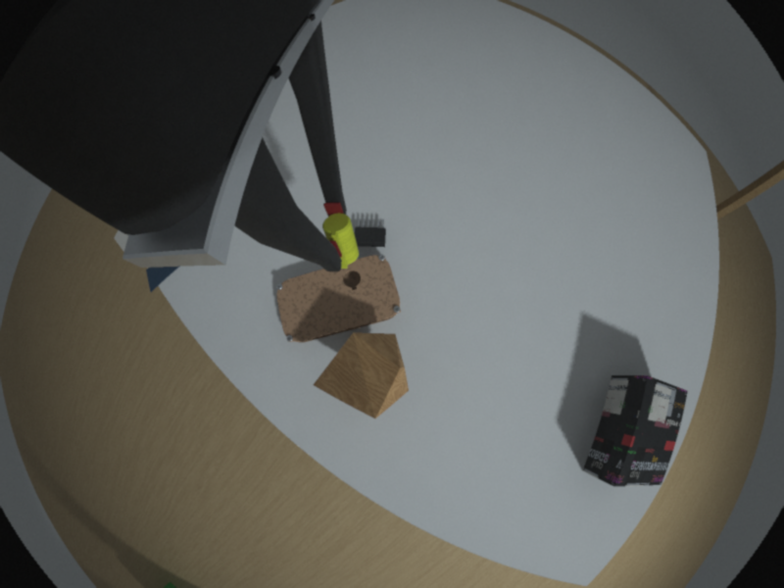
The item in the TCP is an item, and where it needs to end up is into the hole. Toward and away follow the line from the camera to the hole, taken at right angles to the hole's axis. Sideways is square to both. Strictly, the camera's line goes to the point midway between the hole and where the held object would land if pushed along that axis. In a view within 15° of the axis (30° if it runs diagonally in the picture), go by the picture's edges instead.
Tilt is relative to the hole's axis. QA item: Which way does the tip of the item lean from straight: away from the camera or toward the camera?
The tip leans 16° toward the camera.

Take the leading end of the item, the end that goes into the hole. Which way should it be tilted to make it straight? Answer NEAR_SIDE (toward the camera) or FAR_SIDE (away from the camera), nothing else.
FAR_SIDE

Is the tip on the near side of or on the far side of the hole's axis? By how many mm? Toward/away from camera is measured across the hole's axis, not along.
10.3 mm to the near side

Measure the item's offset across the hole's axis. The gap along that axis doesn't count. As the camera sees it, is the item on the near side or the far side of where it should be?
the near side

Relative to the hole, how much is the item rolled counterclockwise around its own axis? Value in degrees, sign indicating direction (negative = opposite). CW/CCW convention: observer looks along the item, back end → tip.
-17

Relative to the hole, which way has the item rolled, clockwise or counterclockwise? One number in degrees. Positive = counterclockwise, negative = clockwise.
-17

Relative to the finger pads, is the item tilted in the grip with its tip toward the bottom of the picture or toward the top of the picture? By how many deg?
16° down

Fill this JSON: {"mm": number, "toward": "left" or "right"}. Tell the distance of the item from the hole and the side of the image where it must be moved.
{"mm": 3.8, "toward": "left"}

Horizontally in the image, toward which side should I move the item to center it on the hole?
The left.

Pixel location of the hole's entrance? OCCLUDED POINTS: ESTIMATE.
(351, 278)

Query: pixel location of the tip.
(346, 255)

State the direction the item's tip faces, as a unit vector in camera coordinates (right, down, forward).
[0.06, 0.49, 0.87]

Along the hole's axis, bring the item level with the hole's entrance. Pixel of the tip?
(359, 286)
